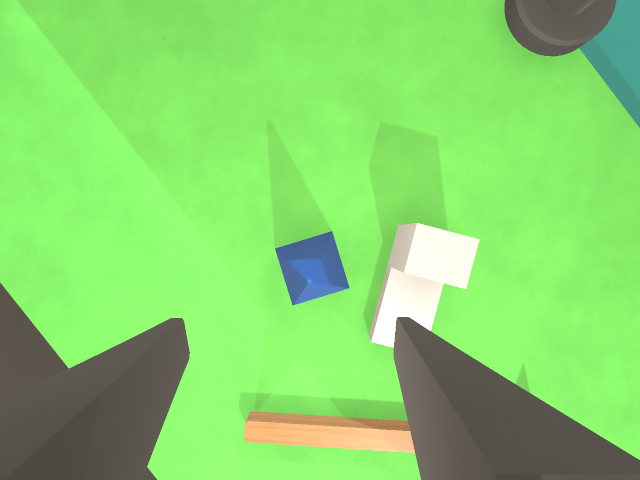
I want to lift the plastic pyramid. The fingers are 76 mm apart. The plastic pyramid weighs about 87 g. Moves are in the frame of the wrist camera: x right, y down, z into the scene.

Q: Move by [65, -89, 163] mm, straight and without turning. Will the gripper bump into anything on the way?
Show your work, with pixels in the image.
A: Path of the gripper's tip: [290, 336] to [382, 177]
Height above the table: 191 mm to 26 mm
Nothing is in the way.
Answer: No
